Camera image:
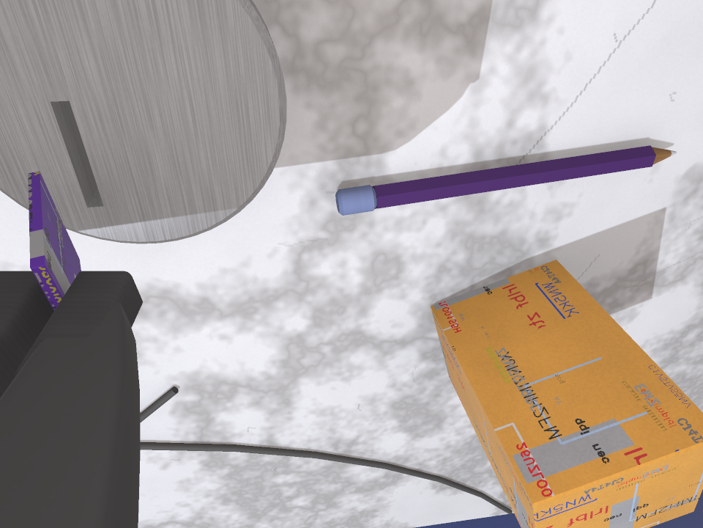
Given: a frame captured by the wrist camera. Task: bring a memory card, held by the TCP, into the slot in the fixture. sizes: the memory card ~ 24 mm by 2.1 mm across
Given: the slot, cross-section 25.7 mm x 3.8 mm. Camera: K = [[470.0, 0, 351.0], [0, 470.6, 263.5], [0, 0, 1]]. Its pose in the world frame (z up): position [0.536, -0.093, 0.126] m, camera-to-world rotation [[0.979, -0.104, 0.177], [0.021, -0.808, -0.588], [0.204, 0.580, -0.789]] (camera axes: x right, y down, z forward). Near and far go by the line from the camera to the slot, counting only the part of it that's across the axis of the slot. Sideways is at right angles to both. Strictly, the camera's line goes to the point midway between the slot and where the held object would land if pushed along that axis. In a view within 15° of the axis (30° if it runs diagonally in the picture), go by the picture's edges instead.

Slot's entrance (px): [78, 157]
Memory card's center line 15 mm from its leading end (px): [59, 259]
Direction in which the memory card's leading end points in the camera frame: [-0.46, -0.60, 0.65]
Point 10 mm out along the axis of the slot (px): [67, 176]
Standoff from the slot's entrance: 10.8 mm

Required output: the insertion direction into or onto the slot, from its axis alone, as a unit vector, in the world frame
[0.00, 0.00, -1.00]

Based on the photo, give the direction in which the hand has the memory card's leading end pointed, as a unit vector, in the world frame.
[-0.27, 0.10, -0.96]

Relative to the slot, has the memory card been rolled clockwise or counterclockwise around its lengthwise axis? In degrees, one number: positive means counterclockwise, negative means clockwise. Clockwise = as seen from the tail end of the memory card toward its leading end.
1

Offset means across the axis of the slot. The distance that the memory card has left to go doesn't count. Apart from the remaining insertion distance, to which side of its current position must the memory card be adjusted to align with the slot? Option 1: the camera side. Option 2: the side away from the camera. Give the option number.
1

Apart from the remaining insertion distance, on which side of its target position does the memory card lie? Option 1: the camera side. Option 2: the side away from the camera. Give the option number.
2

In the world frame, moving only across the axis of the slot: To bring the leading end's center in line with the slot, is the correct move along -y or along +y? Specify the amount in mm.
9.5 mm +y

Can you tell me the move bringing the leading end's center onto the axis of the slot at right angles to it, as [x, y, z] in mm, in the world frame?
[5.0, 9.5, 0.0]

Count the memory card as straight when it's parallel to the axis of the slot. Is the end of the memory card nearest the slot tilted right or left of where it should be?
left

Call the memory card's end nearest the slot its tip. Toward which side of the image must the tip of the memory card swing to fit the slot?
Right
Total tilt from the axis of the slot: 17°
